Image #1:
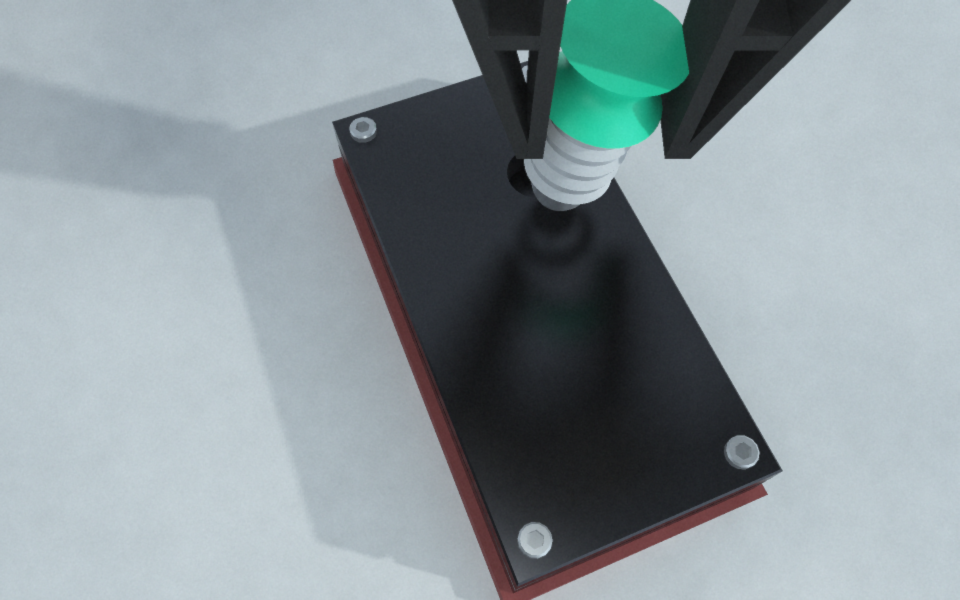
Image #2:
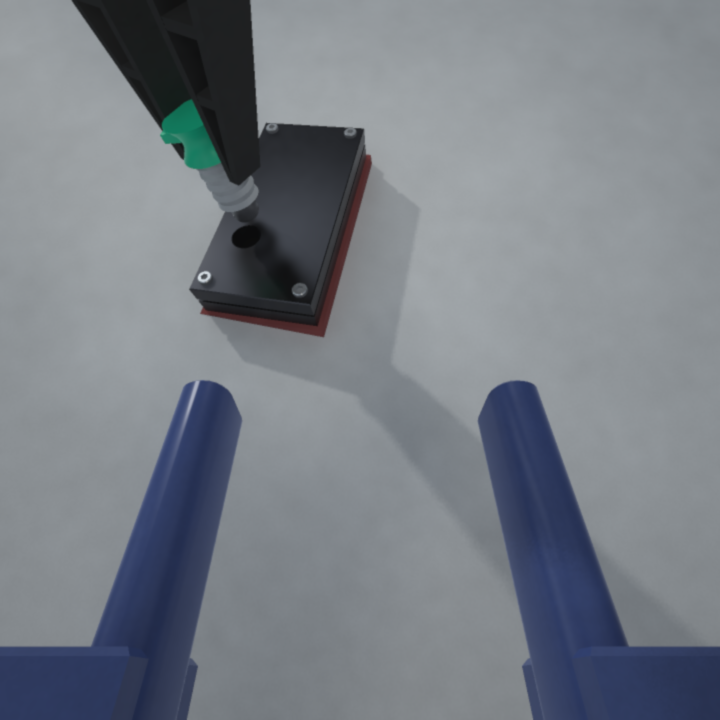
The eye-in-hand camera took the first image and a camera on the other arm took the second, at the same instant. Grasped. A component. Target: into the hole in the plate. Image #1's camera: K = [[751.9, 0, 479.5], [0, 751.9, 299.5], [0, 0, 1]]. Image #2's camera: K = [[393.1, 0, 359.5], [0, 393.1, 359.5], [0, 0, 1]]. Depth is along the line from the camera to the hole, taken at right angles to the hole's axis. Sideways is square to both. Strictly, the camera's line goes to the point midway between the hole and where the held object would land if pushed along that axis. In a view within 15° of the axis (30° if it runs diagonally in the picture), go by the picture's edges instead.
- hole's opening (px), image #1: (537, 172)
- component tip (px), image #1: (556, 190)
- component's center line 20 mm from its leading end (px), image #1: (585, 128)
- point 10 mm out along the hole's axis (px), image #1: (540, 143)
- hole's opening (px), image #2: (246, 236)
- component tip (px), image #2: (248, 214)
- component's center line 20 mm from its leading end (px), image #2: (224, 171)
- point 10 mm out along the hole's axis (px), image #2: (237, 218)
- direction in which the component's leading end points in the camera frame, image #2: [0.21, 0.49, 0.84]
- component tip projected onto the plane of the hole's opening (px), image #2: (251, 222)
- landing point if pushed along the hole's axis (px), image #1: (554, 202)

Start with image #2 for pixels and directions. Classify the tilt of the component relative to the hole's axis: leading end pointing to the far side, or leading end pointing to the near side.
near side

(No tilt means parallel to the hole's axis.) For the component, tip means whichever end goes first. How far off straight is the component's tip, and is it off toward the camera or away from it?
7.7°, toward the camera

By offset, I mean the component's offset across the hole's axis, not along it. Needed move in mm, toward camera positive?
6.7 mm

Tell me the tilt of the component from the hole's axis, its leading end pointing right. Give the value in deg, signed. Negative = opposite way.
4.8

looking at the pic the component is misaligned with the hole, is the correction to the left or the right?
to the left
